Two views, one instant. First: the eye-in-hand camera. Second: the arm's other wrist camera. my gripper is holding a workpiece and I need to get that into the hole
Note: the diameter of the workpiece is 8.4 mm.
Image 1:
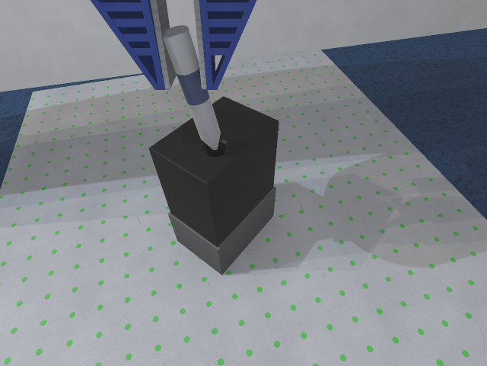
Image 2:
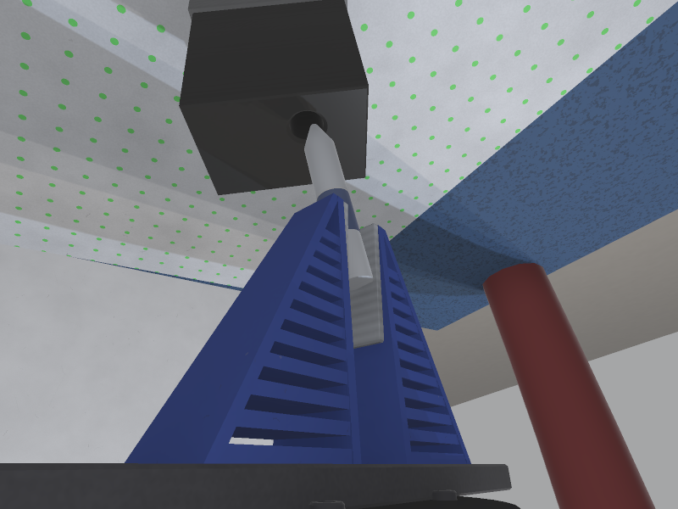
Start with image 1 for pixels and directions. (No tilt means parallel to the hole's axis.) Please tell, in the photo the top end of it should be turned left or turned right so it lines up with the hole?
right
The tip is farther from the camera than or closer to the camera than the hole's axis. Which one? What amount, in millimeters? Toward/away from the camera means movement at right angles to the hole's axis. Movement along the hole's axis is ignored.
closer, 2 mm
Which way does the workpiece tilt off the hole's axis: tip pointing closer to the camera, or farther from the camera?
closer
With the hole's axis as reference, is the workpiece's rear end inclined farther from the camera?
yes
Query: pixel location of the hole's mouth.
(215,147)
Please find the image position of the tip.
(215,148)
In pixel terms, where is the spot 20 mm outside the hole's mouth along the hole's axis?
(211,108)
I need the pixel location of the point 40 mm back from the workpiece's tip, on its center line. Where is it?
(184,57)
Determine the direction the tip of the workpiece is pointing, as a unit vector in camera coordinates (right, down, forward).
[0.19, 0.66, 0.73]
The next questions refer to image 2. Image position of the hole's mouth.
(307,127)
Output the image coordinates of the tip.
(313,126)
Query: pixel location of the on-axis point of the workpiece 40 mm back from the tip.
(347,251)
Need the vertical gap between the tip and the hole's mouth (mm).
2 mm
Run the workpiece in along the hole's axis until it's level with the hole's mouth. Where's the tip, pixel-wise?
(313,122)
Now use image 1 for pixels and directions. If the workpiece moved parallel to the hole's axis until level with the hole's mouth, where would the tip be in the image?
(215,151)
